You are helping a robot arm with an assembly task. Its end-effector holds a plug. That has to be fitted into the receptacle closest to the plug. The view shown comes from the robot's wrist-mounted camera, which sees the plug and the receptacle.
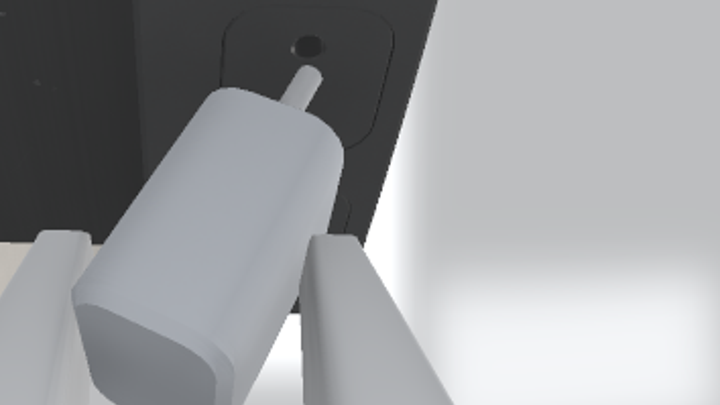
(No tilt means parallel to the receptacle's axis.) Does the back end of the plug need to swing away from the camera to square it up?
Yes
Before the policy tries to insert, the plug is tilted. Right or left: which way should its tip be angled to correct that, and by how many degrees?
Left, 25 degrees
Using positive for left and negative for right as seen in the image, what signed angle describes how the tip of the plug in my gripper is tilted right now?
-25°
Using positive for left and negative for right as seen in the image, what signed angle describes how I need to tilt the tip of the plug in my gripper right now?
25°
